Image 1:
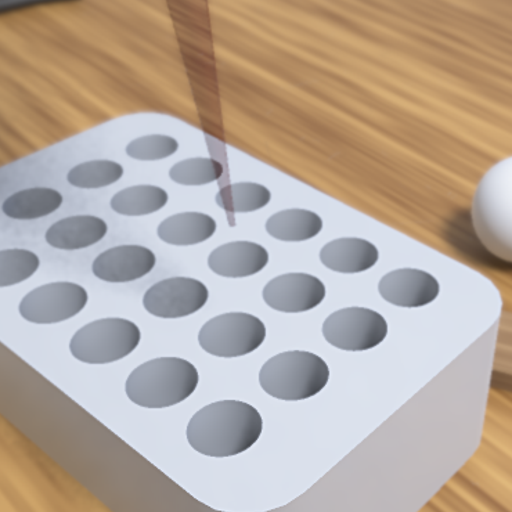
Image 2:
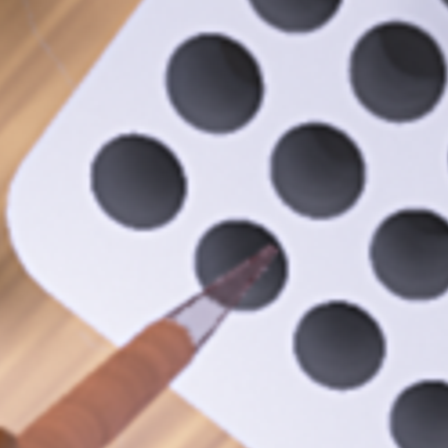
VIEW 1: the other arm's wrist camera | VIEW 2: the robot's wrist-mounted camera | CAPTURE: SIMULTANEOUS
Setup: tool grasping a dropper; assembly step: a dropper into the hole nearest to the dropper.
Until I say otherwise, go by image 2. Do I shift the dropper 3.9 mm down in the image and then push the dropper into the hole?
No. That move goes the wrong way. Swing the dropper's back end 6 deg right, pivoting on its leading end. Move the dropper 3.9 mm up in the image. Then slide it straight in.
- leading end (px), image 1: (232, 225)
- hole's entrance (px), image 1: (232, 334)
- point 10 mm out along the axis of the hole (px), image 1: (223, 291)
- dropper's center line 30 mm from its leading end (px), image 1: (194, 36)
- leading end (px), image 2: (273, 250)
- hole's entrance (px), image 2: (317, 171)
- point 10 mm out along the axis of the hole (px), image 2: (306, 187)
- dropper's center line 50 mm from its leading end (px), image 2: (124, 385)
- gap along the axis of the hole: 24.9 mm
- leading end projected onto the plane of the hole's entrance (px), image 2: (304, 203)
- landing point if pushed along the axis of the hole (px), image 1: (252, 341)
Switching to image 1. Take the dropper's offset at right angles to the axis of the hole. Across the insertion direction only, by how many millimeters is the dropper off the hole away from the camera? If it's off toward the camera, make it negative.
-2.8 mm
